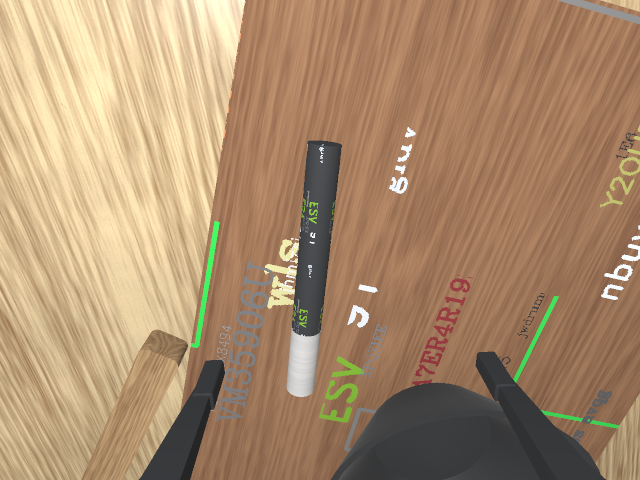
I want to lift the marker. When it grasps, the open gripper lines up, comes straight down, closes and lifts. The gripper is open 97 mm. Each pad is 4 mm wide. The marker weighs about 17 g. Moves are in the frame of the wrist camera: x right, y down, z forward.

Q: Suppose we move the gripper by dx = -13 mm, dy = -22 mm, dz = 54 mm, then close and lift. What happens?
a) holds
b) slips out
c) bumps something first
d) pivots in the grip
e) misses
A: b

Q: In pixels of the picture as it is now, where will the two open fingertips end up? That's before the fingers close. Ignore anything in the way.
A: (222, 293) and (412, 287)

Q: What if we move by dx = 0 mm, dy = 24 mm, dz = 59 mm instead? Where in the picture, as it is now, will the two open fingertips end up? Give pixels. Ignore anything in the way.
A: (249, 379) and (435, 373)

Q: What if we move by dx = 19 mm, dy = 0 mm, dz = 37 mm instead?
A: (281, 343) and (486, 337)

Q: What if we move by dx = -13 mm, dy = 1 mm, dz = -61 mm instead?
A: (114, 443) and (512, 431)

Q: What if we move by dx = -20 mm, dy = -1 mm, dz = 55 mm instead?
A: (209, 333) and (397, 328)
